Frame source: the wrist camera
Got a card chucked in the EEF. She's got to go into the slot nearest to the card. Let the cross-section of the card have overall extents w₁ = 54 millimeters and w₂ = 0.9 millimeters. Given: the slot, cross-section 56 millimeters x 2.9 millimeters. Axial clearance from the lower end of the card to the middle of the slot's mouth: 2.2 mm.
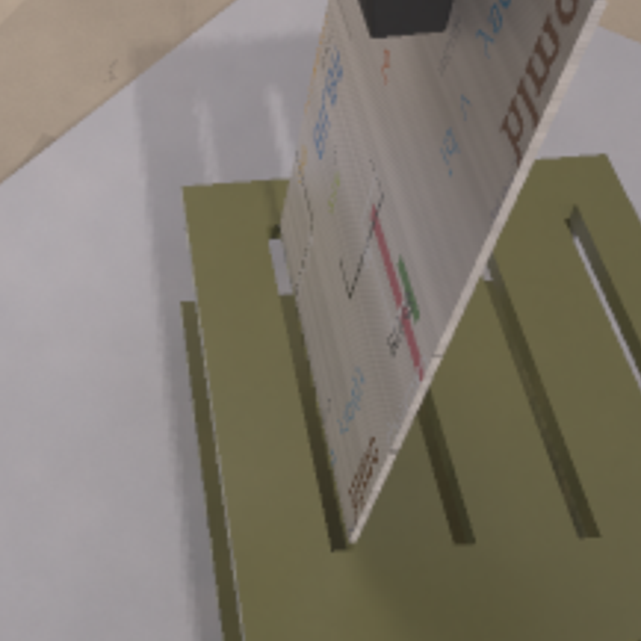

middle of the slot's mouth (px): (304,369)
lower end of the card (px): (313,365)
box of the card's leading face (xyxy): [281, 232, 353, 532]
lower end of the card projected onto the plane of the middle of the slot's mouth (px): (311,373)
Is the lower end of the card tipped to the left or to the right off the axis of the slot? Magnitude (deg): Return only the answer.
3° left
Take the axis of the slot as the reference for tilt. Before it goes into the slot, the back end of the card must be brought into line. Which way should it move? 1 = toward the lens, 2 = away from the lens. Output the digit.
1
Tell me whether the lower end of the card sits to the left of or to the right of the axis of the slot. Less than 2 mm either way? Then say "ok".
ok
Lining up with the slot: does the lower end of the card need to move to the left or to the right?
left
